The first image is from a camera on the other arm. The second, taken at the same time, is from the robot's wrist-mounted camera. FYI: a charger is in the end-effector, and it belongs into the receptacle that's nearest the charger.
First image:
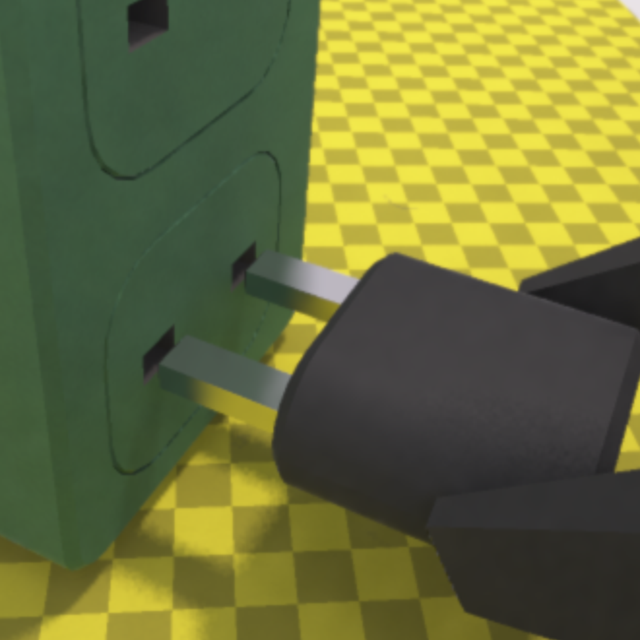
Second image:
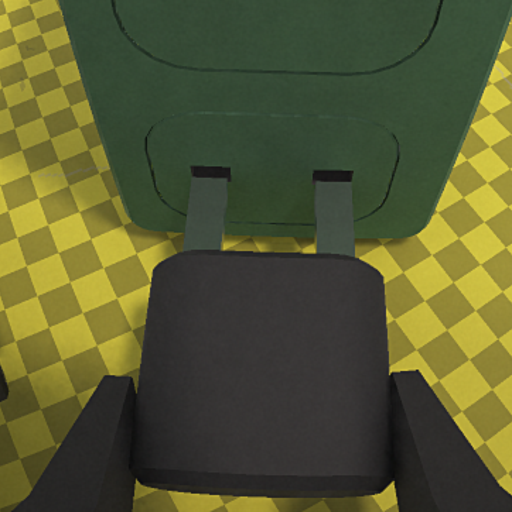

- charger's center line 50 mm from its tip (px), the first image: (582, 447)
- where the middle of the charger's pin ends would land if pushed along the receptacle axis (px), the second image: (271, 176)
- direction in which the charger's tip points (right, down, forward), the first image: [-0.90, -0.28, 0.33]
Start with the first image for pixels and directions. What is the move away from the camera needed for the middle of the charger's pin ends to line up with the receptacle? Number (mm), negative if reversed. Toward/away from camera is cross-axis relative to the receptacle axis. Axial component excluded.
-0.1
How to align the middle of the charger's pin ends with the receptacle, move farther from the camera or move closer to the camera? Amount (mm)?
closer, 0.1 mm
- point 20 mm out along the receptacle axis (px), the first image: (338, 356)
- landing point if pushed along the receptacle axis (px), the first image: (204, 308)
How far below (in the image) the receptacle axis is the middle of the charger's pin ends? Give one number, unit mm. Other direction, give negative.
+0.1
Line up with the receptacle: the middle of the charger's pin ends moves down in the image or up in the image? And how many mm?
up, 0.1 mm
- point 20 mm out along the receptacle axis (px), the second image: (268, 276)
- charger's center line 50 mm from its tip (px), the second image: (261, 469)
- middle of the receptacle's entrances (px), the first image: (204, 307)
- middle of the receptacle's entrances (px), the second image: (271, 176)
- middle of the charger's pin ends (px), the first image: (214, 311)
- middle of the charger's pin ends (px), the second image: (271, 184)
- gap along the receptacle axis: 1.6 mm
